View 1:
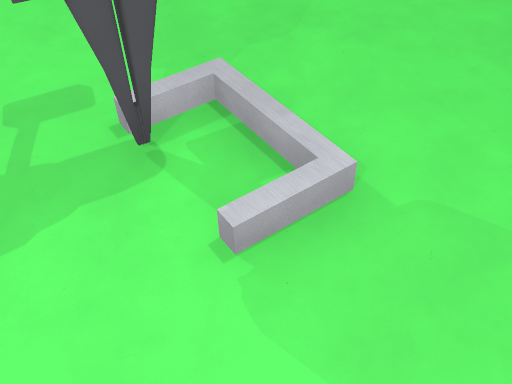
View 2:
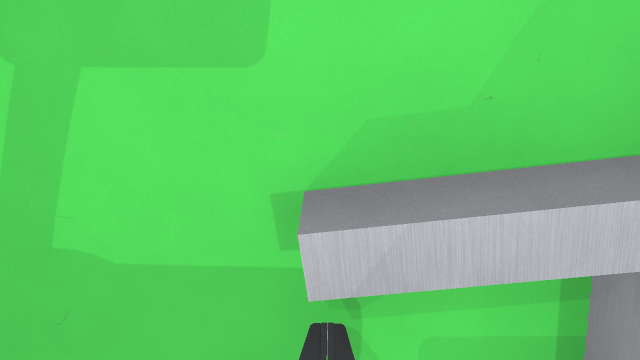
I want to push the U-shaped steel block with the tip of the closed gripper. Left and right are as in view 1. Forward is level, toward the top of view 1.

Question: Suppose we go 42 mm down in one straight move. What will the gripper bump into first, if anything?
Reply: The table
